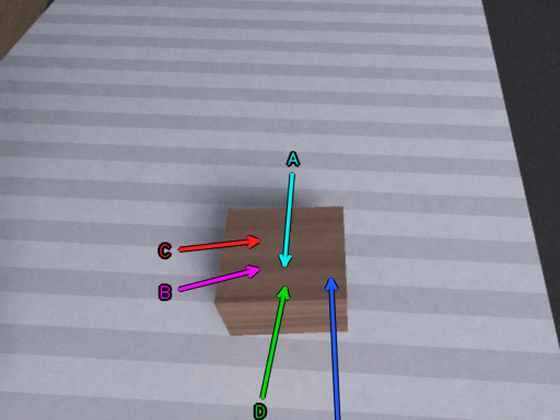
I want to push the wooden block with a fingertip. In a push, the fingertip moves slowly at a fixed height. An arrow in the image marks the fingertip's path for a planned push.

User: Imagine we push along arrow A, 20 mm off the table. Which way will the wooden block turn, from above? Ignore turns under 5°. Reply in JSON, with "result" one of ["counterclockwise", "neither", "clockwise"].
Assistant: {"result": "neither"}
